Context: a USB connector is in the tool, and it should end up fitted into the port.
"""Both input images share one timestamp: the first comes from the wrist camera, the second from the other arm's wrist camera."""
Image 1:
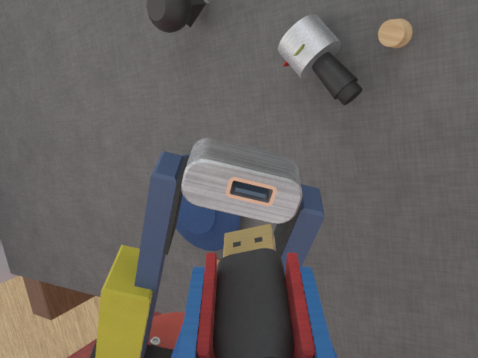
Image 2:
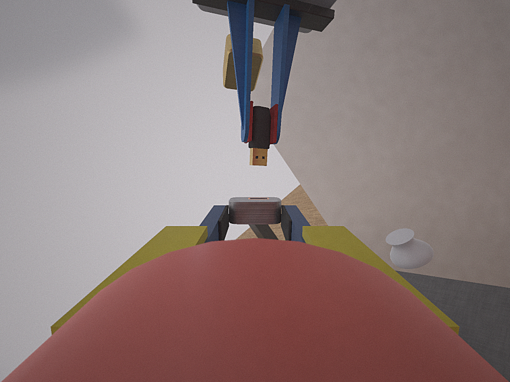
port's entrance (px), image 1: [251, 191]
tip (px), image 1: [249, 234]
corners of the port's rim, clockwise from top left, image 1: [233, 180], [273, 189], [268, 203], [229, 193]
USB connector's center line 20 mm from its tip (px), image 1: [251, 292]
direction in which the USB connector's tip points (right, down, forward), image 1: [0.00, -0.48, 0.88]
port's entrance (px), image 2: [258, 198]
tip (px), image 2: [258, 165]
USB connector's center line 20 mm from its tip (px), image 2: [259, 136]
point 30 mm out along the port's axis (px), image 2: [258, 156]
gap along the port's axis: 23 mm
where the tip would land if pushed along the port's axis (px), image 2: [258, 198]
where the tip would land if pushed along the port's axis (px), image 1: [251, 187]

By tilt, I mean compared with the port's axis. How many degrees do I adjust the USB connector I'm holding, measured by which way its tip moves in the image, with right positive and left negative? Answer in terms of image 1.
2.7°

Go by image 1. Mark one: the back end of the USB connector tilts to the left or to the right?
right

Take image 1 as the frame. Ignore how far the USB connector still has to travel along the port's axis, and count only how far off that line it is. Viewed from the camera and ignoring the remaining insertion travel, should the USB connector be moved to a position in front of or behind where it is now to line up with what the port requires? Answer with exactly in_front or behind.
behind

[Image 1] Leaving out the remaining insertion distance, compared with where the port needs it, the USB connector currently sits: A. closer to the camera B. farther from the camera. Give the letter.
A

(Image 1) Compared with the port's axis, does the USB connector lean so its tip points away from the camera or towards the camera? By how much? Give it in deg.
0.9° away

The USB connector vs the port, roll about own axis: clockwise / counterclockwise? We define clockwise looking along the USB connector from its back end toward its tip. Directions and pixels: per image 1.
counterclockwise

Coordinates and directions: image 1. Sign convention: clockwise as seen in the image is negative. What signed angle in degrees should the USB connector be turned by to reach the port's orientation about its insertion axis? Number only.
-28.6

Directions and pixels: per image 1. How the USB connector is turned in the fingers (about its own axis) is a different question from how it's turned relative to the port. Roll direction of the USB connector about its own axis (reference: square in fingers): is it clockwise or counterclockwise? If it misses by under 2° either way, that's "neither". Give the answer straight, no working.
counterclockwise
